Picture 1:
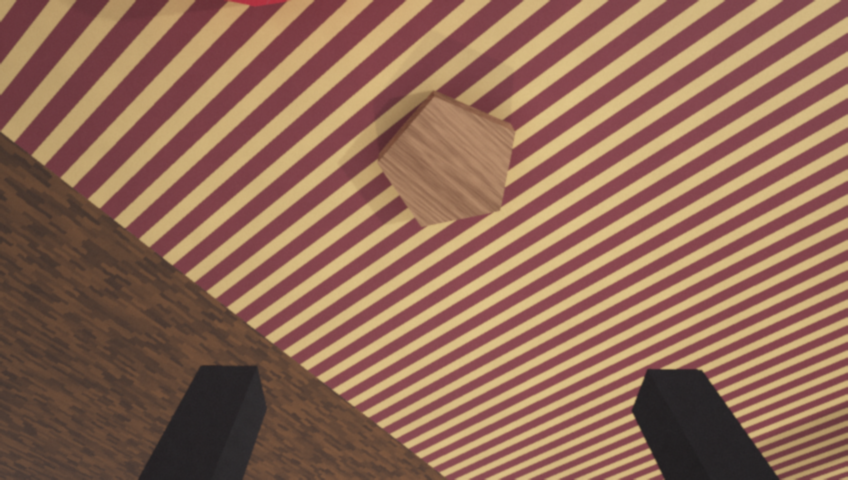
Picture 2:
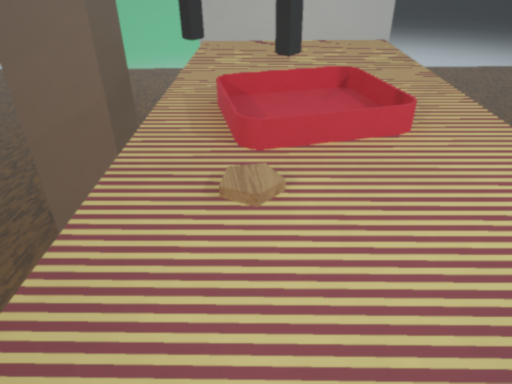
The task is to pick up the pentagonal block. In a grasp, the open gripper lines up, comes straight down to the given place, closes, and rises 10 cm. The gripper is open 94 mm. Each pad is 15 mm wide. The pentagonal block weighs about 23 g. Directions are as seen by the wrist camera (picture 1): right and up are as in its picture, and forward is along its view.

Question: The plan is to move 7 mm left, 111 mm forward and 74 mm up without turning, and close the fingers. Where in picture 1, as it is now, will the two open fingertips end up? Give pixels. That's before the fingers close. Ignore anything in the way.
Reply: (328, 162) and (517, 166)

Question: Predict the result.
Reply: It's held firmly, and lifts cleanly.

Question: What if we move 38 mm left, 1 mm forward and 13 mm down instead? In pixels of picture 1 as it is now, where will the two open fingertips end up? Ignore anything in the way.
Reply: (116, 433) and (487, 435)

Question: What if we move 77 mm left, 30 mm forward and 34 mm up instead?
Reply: (52, 245) and (350, 249)

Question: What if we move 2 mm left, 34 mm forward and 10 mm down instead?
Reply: (293, 382) and (581, 384)
